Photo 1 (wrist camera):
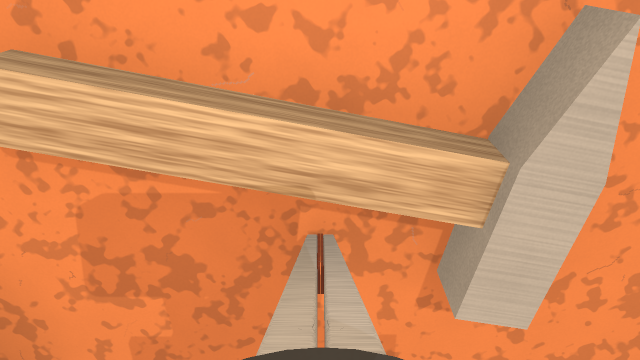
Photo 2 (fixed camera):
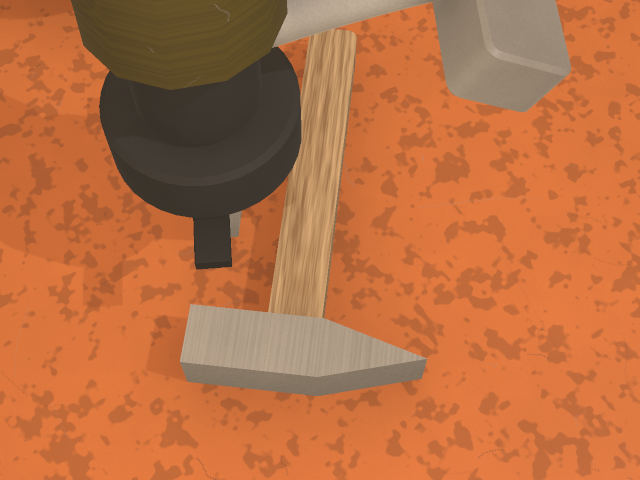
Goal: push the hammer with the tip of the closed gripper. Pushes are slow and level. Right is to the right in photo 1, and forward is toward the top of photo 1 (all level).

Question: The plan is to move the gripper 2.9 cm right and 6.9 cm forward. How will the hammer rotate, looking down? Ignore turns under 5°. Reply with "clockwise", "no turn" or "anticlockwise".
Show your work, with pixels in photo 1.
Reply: The push goes from [320, 246] to [428, 37].
In photo 1, it goes mostly up.
The center of mass is at [497, 197]. Projected to the push's height, it's at [489, 186].
The push's line passes left of the center of mass.
Pushing up, left of the center of mass, turns it clockwise.
Answer: clockwise
